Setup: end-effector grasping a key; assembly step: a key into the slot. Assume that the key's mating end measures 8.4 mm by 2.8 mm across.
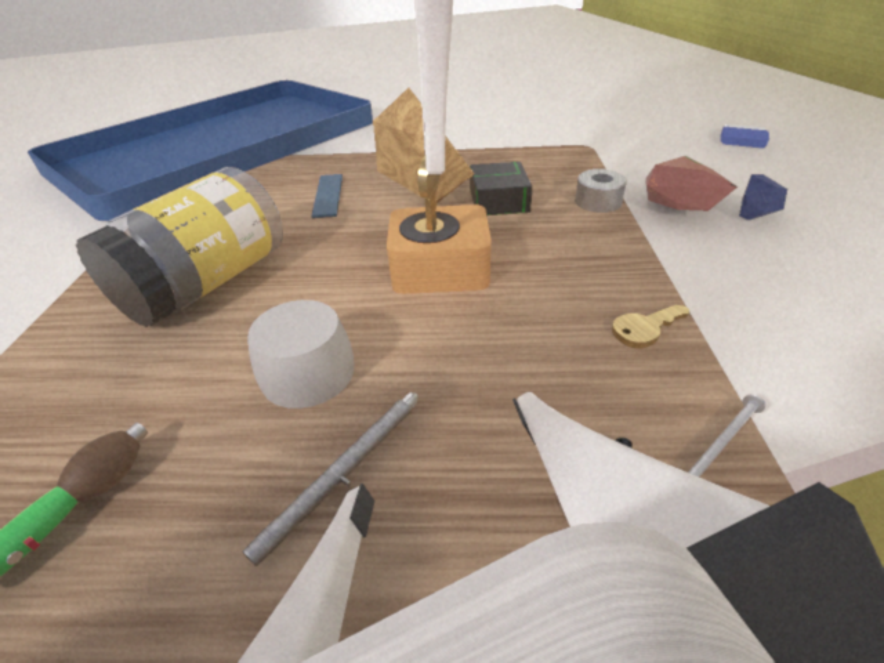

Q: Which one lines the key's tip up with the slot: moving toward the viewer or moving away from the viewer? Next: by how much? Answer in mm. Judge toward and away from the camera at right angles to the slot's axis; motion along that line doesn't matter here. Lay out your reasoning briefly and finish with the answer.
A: Tip at (432, 229), slot at (429, 225)
Gap along the axis ≈ 2.1 mm
Pushed straight in, it lands at (432, 233)
Its miss has a component of 8.7 px toward the viewer
Scale that way ≈ 1.01 px/mm
Offset = 8.7 / 1.01 = 8.6 mm
=> 8.6 mm away
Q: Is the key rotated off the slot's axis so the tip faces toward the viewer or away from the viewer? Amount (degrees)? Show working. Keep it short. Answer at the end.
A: Tip at (432, 229)
20 mm back along its center line: (430, 195)
If it were straight, that would be at (430, 191)
The difference has a component of 3.4 px toward the viewer
At about 0.97 px/mm, that's 3.4 / 0.97 = 3.5 mm
Its top leans asin(3.5 / 20) = 10° that way, so its tip points away from the viewer
=> 10° away
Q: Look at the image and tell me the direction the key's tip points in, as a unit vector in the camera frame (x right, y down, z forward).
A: [0.03, 0.63, 0.78]
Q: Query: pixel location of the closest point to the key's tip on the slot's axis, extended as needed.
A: (429, 221)
